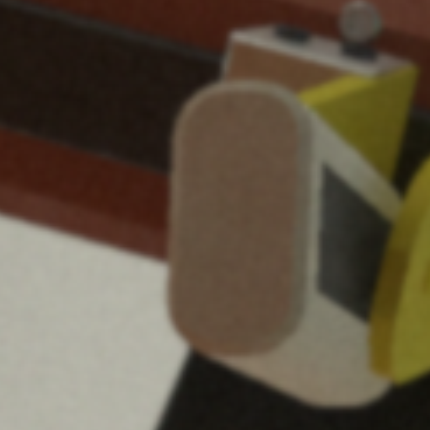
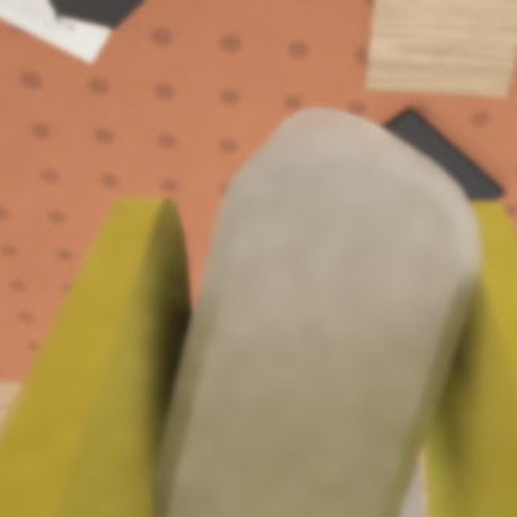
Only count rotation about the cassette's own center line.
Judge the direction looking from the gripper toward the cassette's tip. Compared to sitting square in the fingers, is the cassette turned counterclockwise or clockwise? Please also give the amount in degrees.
15° clockwise

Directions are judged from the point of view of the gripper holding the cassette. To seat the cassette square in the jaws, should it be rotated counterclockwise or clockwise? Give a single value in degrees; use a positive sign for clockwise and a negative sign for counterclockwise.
-15

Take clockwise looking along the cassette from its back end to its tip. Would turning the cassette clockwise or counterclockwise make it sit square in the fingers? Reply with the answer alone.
Counterclockwise

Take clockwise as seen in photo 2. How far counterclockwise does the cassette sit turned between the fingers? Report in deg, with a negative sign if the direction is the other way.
-15
